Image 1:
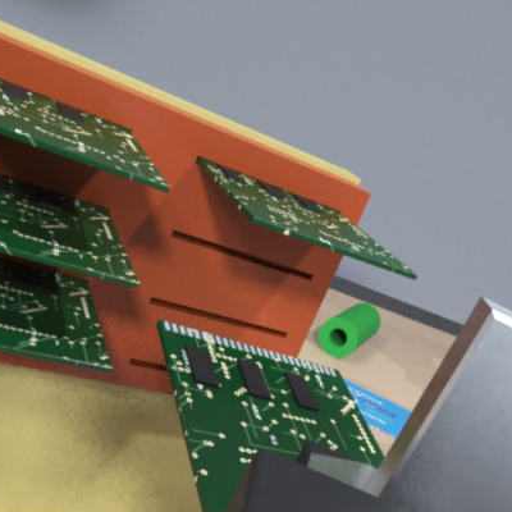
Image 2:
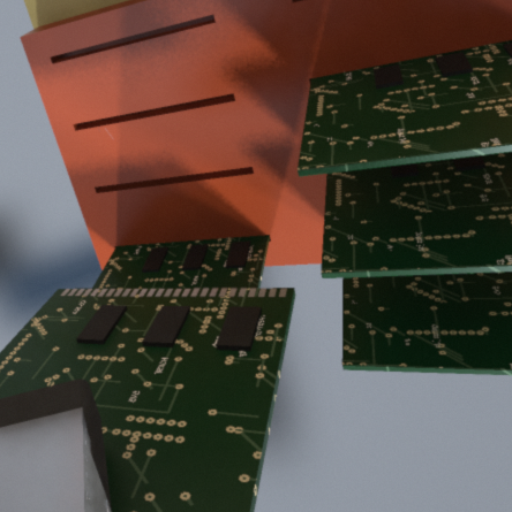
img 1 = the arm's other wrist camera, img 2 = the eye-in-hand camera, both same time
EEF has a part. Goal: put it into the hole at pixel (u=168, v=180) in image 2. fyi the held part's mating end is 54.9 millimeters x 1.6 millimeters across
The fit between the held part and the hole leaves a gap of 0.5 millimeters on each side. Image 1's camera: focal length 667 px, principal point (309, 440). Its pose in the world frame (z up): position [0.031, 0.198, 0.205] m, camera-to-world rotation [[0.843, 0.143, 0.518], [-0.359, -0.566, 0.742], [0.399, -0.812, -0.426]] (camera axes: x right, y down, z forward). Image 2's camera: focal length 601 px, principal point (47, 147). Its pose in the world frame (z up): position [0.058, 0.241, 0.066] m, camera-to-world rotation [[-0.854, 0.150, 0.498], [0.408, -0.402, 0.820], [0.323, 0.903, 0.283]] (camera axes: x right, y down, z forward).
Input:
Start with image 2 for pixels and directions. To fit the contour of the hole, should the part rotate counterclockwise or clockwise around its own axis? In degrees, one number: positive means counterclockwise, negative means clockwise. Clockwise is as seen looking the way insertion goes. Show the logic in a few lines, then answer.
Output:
Across its leading end, its midline runs from (62, 291) to (291, 290)
Matched to the hole, that would run from (63, 294) to (290, 286)
So it's rolled about 2° clockwise
Final answer: 2
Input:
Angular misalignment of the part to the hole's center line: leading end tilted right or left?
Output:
right
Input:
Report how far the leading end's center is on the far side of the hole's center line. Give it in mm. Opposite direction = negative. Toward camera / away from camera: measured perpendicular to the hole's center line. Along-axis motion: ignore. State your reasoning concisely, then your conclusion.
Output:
Image 2: leading end at (165, 291), hole at (168, 180)
Image 1: leading end at (254, 348), hole at (246, 256)
Let g be the gap along the axis, d the offset away from image 2's camera, and s the offset to the right in image 2
s ≈ 11.8 mm
In image 2 it looks 22.4 mm out along the axis: 0.51 g + 0.86 d - 0.05 s = 22.4
In image 1 it looks -13.6 mm across the axis (right is positive): 1.0 d + 0.1 s = -13.6
Solving: g = 70.0 mm, d = -14.8 mm
Final answer: -14.8
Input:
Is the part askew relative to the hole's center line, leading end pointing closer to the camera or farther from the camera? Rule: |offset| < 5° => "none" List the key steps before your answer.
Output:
Leading end at (165, 291)
30 mm back along its center line: (120, 368)
If it were straight, that would be at (126, 387)
The difference has a component of 13.2 px closer to the camera
At about 3.73 px/mm, that's 13.2 / 3.73 = 3.5 mm
Its rear end leans asin(3.5 / 30) = 7° that way, so its leading end points farther from the camera
Final answer: farther
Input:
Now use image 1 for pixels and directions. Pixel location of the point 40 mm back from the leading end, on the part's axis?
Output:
(296, 451)
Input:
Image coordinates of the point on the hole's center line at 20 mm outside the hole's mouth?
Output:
(263, 278)
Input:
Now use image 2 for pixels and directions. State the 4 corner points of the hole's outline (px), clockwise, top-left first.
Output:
(94, 187), (252, 166), (254, 173), (96, 193)
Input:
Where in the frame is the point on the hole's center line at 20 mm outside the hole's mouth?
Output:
(153, 209)
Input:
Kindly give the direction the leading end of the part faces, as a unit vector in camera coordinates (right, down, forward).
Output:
[0.44, -0.27, 0.85]
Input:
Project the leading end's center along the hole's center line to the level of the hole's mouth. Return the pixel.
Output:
(219, 160)
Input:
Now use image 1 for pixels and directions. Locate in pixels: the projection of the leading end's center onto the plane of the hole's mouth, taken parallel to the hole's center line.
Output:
(194, 254)
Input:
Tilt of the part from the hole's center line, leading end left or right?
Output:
right
